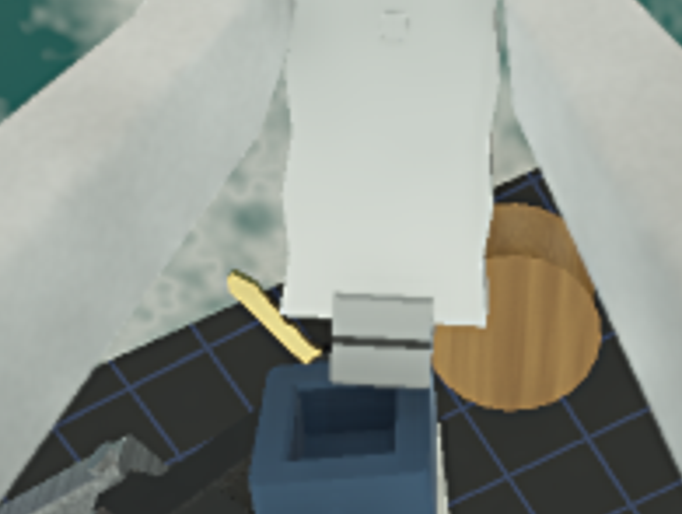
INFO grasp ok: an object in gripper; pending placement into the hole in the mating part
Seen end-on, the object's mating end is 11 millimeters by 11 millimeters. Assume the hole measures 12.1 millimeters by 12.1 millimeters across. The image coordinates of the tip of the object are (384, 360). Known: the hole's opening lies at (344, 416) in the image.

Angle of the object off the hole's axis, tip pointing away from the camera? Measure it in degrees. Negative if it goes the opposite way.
-6
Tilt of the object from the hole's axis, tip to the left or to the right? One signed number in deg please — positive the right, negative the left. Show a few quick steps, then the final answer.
Tip at (384, 360)
30 mm back along its center line: (393, 112)
If it were straight, that would be at (354, 129)
The difference has a component of 42.0 px to the right
At about 9.25 px/mm, that's 42.0 / 9.25 = 4.5 mm
Its tail end leans asin(4.5 / 30) = 9° that way, so its tip points to the left
So: -9
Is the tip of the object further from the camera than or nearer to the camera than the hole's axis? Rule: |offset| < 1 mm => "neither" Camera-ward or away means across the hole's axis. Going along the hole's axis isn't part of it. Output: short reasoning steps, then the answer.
Tip at (384, 360), hole at (344, 416)
Gap along the axis ≈ 8.3 mm
Pushed straight in, it lands at (391, 419)
Its miss has a component of 11.2 px nearer to the camera
Scale that way ≈ 5.82 px/mm
Offset = 11.2 / 5.82 = 1.9 mm
So: nearer
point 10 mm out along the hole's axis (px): (334, 345)
